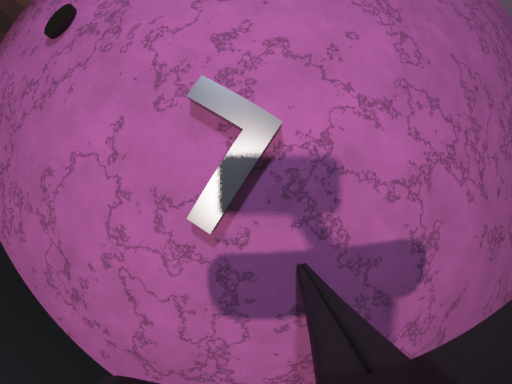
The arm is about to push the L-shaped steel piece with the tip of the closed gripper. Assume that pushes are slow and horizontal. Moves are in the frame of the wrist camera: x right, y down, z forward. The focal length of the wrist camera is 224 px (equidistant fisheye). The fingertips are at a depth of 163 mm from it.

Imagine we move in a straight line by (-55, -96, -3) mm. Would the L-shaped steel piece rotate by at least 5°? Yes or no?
No
